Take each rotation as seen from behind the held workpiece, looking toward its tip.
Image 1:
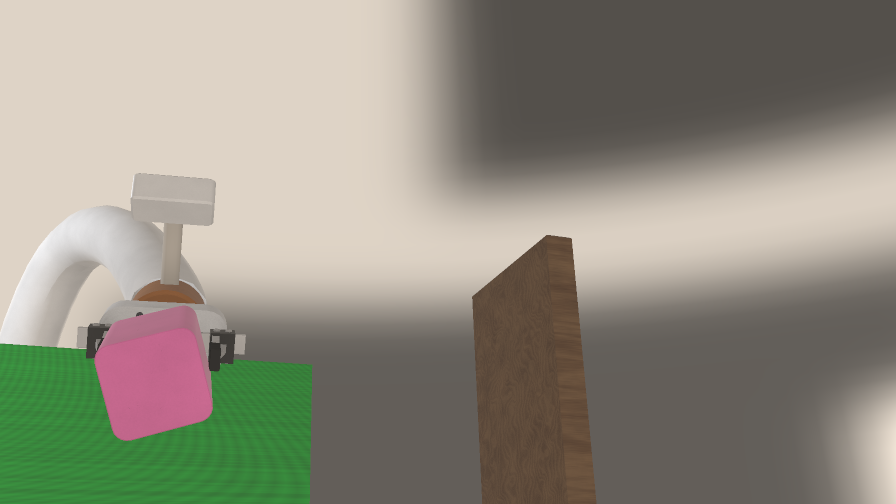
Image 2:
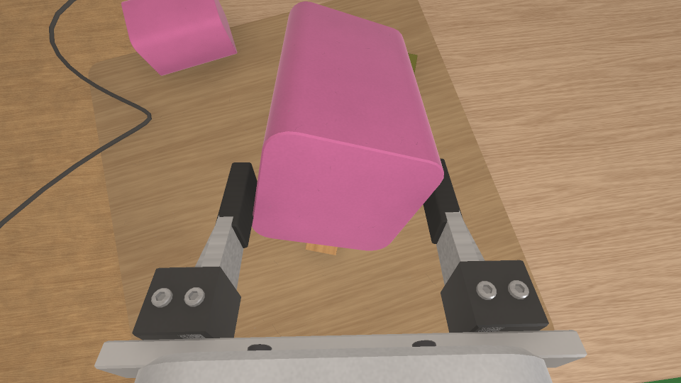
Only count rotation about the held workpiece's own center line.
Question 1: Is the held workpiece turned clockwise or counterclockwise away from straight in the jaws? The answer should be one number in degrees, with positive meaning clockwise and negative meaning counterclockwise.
17
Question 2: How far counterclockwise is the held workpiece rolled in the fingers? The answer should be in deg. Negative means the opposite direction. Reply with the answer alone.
-17
